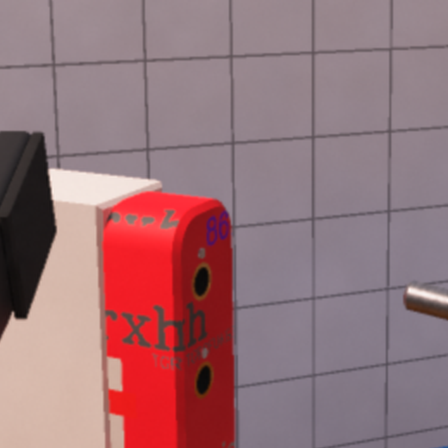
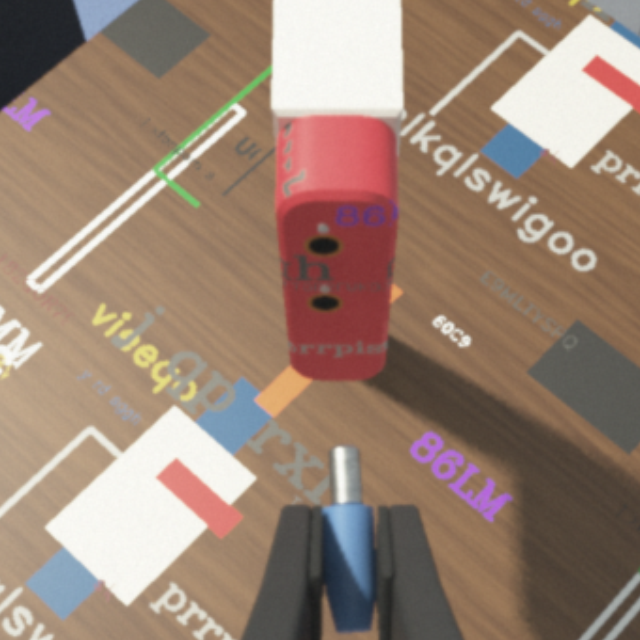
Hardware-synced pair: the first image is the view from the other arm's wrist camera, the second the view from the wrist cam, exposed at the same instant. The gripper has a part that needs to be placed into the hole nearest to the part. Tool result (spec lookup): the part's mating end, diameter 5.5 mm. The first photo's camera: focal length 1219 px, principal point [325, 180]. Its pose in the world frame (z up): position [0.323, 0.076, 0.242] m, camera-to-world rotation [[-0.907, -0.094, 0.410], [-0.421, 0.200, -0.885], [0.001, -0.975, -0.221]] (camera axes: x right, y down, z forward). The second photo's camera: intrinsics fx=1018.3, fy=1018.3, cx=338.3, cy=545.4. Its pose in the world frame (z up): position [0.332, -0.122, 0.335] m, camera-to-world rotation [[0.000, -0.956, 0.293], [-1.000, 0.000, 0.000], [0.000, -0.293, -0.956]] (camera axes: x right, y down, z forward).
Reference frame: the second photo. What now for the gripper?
Swing the part's back end 3.0° left and 7.7° toward the camera, pivoting on its tip. Move the part 3.6 mm left and 2.1 mm away from the camera. Then guide it straight in.
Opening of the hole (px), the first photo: [201, 281]
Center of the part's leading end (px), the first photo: [406, 293]
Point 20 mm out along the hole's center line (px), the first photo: [294, 295]
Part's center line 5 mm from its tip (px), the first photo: [432, 300]
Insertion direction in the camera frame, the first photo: [-0.91, -0.09, 0.41]
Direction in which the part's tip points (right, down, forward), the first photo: [-0.92, -0.21, 0.33]
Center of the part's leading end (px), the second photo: [343, 446]
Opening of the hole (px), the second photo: [323, 245]
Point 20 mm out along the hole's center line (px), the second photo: [323, 342]
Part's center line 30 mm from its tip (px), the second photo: [353, 621]
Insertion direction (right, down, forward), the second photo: [0.00, -0.96, 0.29]
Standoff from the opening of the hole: 41.0 mm
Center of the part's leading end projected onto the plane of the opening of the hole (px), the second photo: [343, 239]
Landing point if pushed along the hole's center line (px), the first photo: [210, 266]

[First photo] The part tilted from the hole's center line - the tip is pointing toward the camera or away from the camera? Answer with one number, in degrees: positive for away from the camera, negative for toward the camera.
-5.4
